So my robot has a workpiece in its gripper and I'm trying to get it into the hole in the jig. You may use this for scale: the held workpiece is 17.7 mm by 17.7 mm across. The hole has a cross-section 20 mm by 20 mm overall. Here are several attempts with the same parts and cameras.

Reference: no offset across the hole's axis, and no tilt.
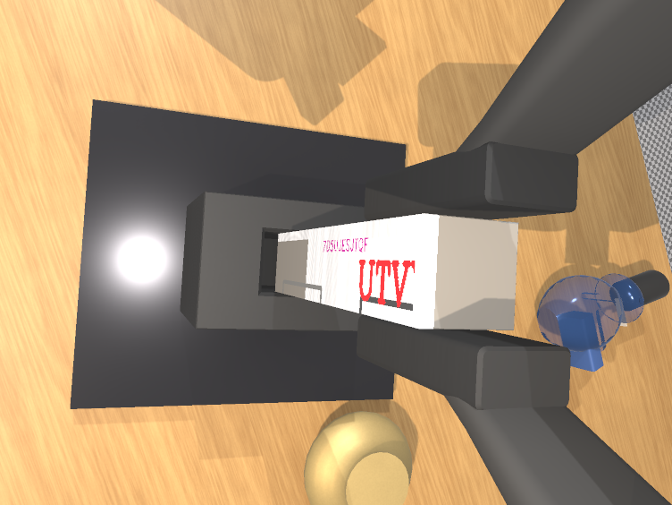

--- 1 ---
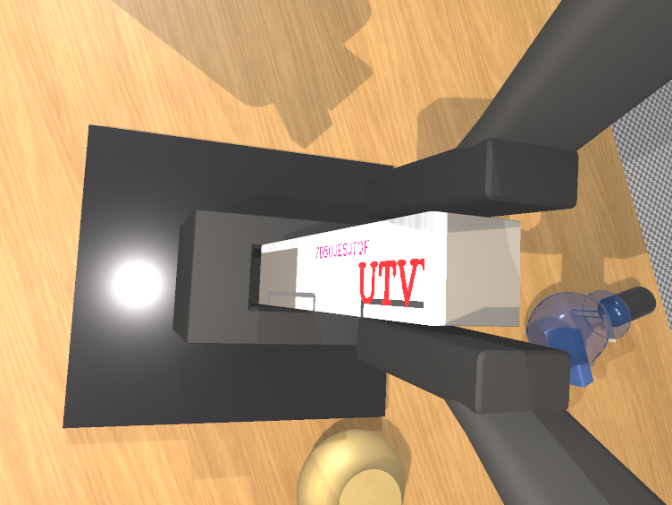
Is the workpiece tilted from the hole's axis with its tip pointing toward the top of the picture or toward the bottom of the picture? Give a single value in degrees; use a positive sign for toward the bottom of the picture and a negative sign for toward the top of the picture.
0
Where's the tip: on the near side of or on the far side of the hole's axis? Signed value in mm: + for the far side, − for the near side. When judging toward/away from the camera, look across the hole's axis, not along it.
-3.3
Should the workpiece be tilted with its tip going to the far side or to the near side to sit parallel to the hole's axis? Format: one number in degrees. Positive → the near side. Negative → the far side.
-4
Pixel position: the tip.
(287, 275)

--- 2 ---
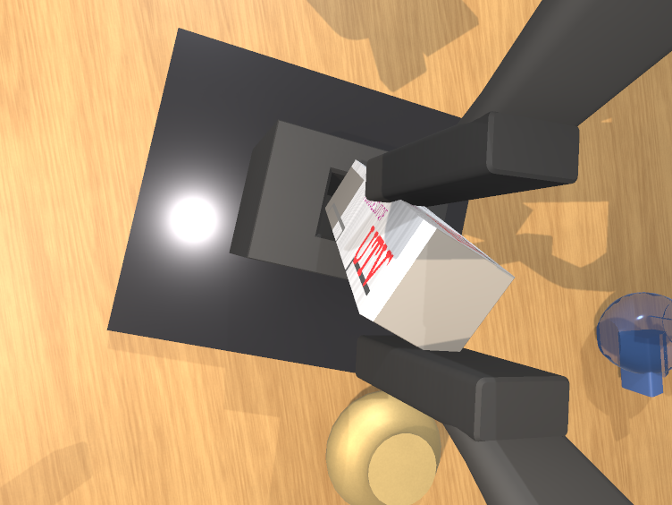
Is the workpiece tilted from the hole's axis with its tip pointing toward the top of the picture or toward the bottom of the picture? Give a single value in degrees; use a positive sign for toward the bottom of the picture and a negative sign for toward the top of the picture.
-12
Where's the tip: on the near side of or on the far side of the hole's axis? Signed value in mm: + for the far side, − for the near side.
2.2
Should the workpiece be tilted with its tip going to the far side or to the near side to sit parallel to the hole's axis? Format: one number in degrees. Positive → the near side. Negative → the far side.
14
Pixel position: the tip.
(363, 198)

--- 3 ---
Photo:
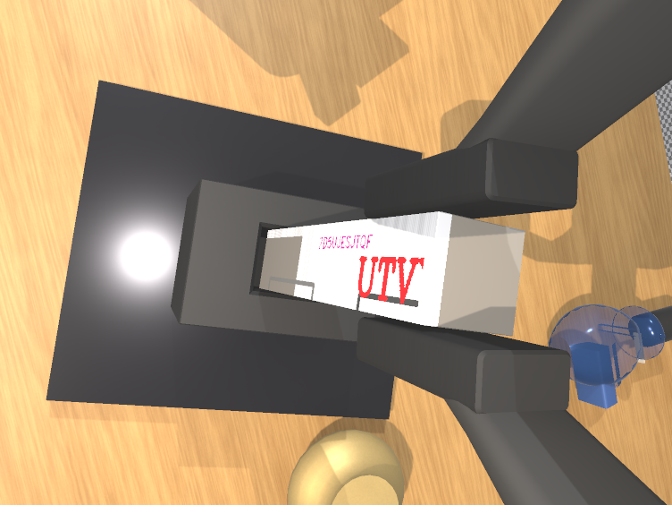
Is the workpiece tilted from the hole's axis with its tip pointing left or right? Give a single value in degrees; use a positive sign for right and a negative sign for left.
-5
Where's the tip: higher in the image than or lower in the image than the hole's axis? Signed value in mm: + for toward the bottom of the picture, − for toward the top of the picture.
0.1
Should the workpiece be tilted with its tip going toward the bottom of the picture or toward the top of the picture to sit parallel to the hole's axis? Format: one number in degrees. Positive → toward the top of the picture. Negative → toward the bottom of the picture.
-1
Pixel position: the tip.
(290, 263)

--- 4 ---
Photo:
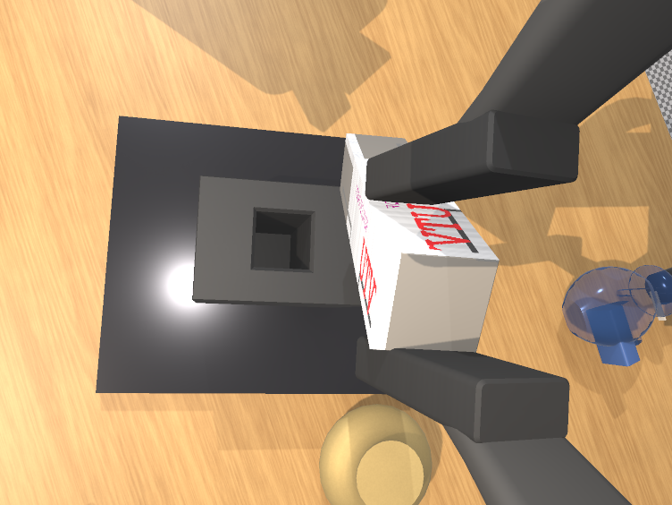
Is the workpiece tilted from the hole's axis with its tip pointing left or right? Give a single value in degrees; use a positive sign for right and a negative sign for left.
9
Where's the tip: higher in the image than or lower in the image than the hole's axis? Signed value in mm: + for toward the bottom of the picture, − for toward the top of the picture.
-19.5
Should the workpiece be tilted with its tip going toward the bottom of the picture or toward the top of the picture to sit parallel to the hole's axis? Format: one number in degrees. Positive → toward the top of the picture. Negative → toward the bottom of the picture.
-31
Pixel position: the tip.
(371, 164)

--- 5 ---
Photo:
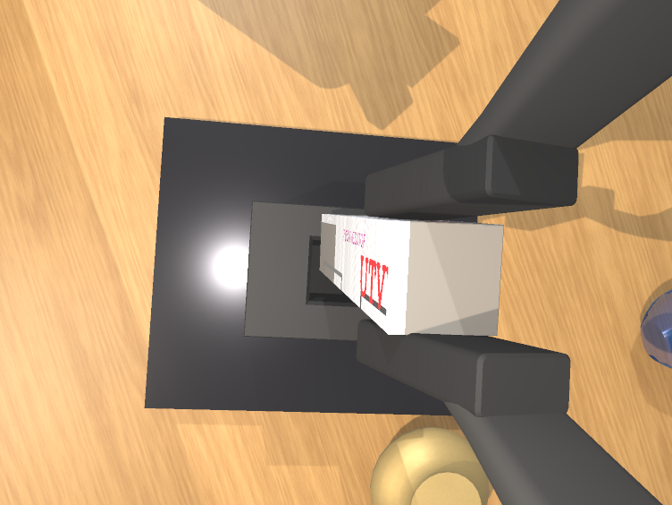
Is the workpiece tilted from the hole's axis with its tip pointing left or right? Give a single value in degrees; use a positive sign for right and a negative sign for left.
0
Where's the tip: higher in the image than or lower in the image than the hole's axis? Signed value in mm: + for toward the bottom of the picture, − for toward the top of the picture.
-9.3
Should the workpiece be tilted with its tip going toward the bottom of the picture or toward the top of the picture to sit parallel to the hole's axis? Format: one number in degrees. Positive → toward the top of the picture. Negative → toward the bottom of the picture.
-6
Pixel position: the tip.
(348, 242)

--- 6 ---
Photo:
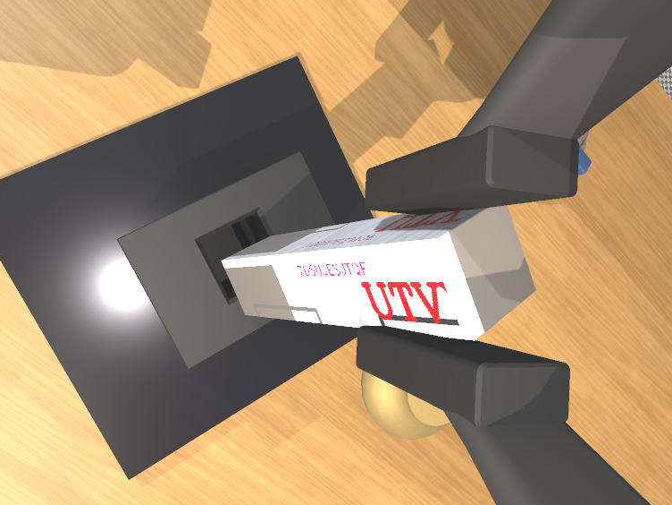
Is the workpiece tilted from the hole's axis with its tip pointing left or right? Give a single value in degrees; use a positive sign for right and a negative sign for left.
-13
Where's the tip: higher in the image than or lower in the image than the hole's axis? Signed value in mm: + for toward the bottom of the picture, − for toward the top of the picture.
5.8
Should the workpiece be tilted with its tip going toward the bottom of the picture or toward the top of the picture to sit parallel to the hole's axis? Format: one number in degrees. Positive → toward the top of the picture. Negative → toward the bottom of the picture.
3
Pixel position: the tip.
(257, 274)

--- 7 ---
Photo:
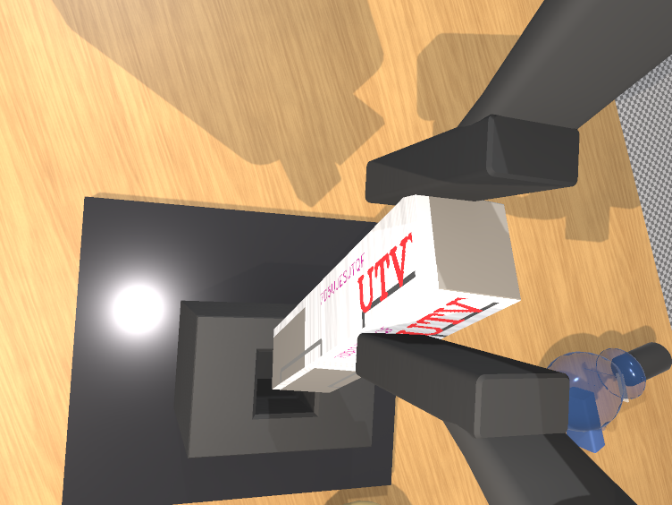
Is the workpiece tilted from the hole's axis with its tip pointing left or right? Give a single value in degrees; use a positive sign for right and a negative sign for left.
-2
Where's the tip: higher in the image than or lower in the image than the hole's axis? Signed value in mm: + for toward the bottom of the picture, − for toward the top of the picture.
-10.0
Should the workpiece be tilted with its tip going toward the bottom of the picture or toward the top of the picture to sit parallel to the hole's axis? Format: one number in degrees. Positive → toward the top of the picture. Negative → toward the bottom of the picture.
23
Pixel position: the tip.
(301, 361)
